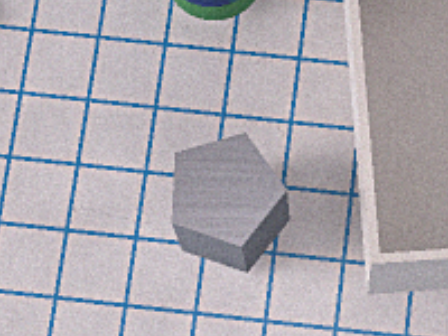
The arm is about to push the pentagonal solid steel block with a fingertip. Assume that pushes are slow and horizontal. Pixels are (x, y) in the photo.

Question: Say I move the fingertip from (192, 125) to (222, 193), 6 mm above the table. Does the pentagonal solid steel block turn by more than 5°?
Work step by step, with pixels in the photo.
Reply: In the photo, it goes mostly down.
The center of mass is at (227, 204). Projected to the push's height, it's at (230, 214).
The push's line passes through the center of mass.
Pushing down, through the center of mass, slides it with almost no turn.
Answer: No
